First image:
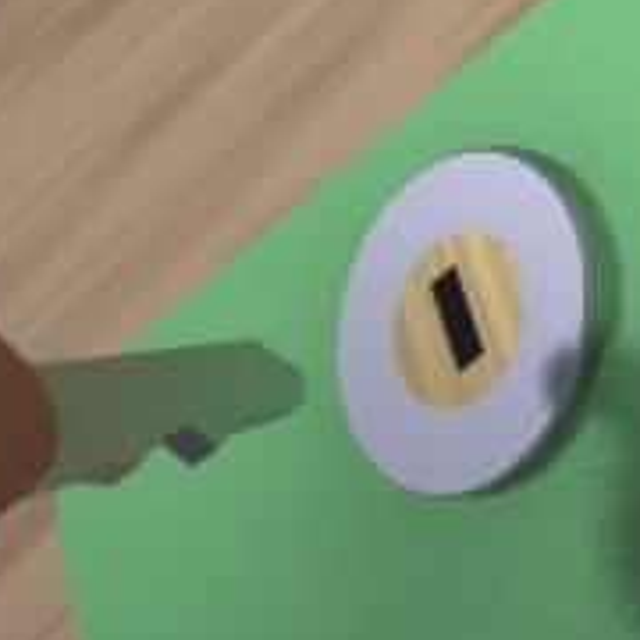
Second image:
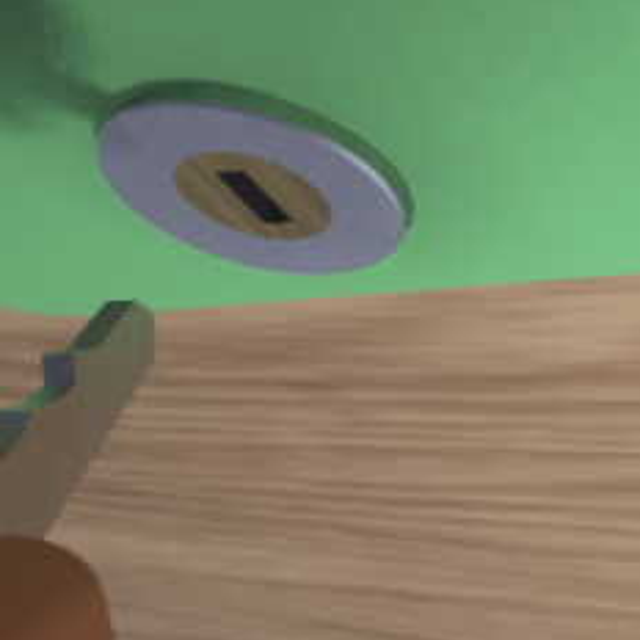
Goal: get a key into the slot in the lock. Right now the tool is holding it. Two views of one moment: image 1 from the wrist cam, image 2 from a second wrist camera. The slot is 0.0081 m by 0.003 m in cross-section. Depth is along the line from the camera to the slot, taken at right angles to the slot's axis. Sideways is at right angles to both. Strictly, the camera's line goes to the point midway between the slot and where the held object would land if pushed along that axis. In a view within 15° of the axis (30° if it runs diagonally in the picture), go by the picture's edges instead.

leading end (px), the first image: (291,394)
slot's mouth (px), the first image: (457,317)
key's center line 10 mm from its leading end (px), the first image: (140,417)
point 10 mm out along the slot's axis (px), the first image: (343,336)
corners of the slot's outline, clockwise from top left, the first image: (429,284), (455,263), (485,352), (459,374)
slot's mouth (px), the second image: (254,197)
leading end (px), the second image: (130,307)
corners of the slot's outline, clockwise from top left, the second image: (213,172), (243,169), (293,221), (265,223)
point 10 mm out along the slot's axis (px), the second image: (197,281)
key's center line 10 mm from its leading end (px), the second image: (58,415)
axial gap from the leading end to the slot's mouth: 15.3 mm
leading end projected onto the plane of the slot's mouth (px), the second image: (226,173)
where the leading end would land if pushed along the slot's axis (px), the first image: (474,358)
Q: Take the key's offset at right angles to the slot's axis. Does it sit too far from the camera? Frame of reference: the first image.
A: No.
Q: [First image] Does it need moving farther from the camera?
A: Yes.
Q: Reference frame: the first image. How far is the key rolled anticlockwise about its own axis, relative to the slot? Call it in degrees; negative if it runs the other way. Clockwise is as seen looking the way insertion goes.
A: -3
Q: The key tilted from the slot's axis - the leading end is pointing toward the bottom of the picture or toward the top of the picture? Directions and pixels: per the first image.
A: down
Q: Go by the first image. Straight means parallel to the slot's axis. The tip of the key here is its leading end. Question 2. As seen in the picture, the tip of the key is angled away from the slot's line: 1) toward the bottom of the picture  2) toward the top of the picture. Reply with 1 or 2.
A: 1
